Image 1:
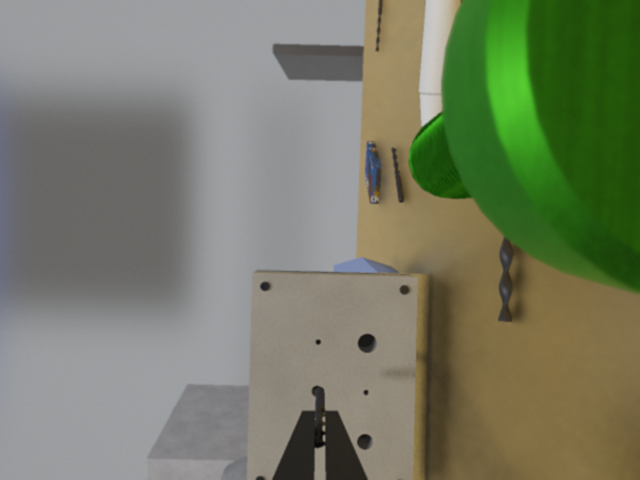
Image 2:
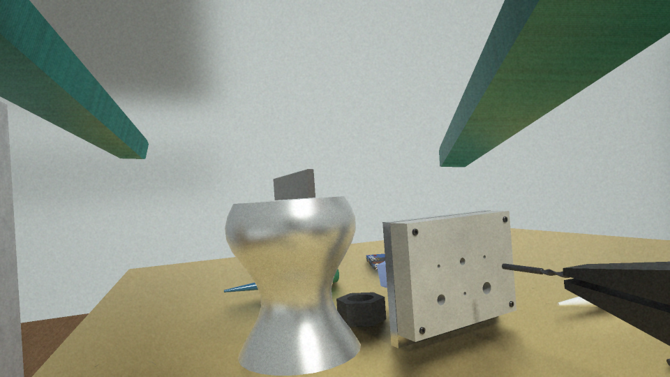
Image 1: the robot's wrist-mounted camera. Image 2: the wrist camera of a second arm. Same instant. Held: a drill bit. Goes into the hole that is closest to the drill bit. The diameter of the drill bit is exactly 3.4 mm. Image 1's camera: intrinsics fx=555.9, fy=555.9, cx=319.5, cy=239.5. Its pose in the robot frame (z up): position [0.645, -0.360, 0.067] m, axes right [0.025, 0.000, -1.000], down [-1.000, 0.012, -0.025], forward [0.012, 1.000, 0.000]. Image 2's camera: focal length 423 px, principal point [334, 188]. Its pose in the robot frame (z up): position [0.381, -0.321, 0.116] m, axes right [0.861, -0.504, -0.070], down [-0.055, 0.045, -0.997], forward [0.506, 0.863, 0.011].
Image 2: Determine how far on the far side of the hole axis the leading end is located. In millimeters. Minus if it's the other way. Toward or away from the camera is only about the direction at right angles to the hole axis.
6.7
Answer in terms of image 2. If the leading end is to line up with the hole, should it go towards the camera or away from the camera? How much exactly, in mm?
towards, 6.7 mm
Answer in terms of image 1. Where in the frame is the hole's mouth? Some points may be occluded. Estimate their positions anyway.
[317, 391]
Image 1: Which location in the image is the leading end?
[320, 391]
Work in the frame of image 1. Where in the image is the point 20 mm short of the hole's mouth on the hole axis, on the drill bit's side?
[316, 404]
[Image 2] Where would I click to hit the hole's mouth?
[462, 261]
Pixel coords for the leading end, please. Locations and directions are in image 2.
[503, 266]
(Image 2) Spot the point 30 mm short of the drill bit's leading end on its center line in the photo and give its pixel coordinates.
[551, 272]
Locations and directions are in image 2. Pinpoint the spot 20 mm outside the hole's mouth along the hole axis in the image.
[488, 264]
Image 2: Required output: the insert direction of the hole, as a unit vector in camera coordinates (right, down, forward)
[-0.50, 0.04, 0.86]
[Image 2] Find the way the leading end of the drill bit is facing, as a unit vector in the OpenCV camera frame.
[-0.50, 0.05, 0.86]
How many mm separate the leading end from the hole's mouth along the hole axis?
25.2 mm
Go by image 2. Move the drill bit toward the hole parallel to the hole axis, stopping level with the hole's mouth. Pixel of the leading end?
[470, 261]
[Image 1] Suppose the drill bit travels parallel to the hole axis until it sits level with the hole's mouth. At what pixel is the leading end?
[320, 375]
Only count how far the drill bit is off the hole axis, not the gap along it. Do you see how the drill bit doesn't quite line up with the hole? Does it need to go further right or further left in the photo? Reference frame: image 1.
It needs to go further left.
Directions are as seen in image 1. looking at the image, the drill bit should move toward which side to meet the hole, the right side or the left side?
the left side
